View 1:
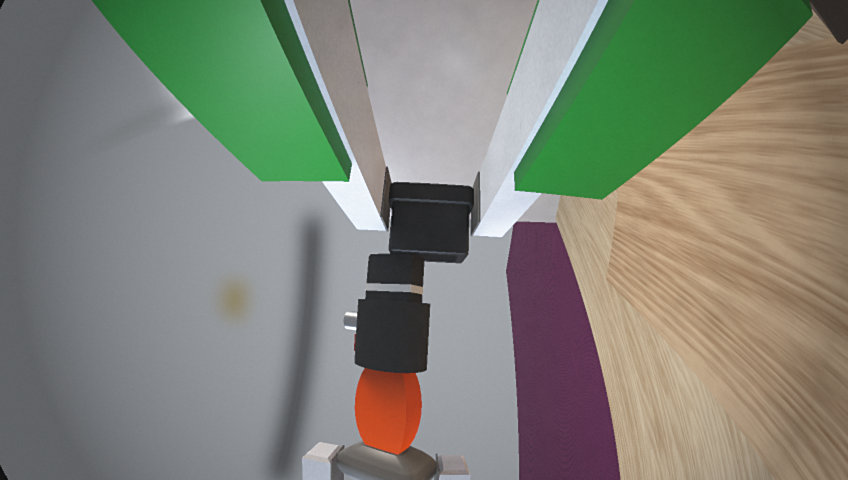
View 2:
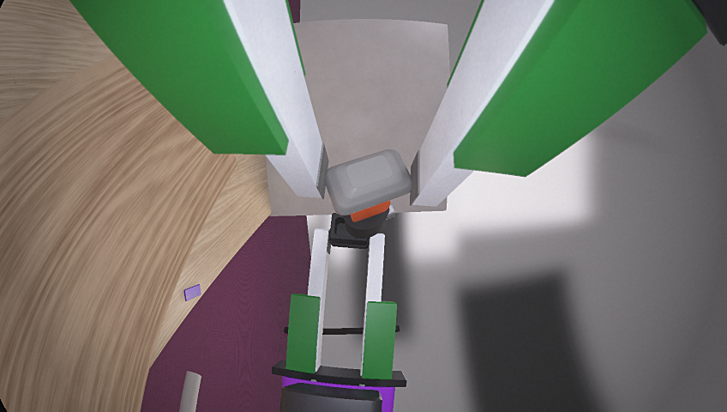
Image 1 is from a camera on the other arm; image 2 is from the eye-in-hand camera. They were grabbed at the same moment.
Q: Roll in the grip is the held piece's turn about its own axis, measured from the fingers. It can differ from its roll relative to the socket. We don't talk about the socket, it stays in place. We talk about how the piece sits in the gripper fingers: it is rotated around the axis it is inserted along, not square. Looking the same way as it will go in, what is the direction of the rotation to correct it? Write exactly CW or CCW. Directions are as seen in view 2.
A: CW
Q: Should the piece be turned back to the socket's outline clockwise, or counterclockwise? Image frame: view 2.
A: clockwise
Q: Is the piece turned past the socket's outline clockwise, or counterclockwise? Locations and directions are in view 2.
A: counterclockwise
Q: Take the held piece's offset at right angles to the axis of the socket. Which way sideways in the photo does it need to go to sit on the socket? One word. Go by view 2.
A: left
